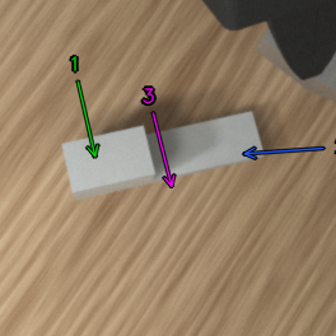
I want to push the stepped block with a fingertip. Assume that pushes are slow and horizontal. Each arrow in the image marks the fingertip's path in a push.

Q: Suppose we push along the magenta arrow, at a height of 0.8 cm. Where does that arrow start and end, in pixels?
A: From [153, 112] to [171, 186]

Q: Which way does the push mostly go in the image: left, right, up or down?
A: down

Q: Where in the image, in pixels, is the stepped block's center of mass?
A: [136, 159]

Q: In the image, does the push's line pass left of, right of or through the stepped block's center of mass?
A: Right of it

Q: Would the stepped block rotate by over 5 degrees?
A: Yes.
